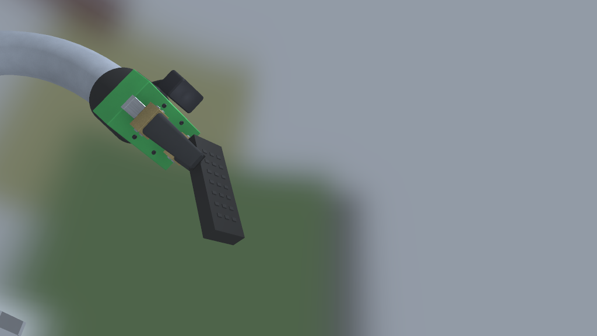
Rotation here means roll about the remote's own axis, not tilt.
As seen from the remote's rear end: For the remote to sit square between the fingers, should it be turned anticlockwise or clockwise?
anticlockwise

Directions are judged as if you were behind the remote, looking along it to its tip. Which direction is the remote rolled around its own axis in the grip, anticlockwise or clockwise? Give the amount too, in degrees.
clockwise, 18 deg

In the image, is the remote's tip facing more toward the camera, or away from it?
toward

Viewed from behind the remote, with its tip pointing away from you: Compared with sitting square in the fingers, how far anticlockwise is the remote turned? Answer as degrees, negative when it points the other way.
-18
